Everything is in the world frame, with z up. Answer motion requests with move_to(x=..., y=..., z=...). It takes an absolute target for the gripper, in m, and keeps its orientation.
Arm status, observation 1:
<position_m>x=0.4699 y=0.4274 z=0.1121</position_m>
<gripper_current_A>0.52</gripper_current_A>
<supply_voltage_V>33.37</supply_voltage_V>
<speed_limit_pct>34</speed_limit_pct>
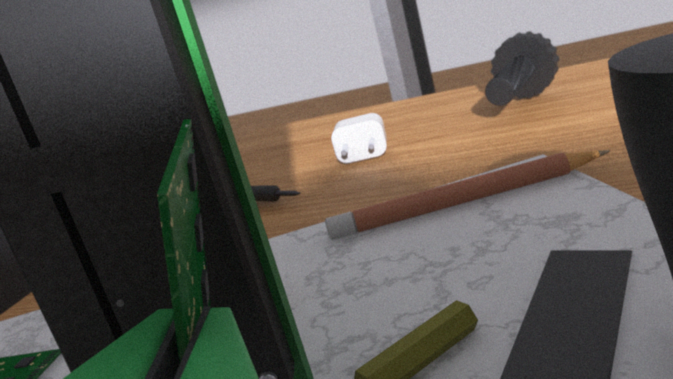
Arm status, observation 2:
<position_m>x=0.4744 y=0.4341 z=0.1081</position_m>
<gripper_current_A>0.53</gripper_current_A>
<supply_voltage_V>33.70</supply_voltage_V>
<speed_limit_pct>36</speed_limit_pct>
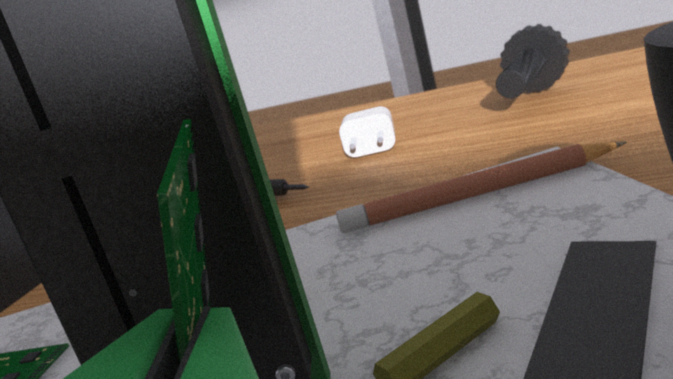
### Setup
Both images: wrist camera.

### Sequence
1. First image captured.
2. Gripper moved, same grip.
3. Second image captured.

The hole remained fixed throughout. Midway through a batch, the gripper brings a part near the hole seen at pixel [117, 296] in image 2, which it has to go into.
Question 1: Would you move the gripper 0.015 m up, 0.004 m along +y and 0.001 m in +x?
move_to(x=0.4754, y=0.4381, z=0.1231)
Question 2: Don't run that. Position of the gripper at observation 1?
x=0.4699 y=0.4274 z=0.1121
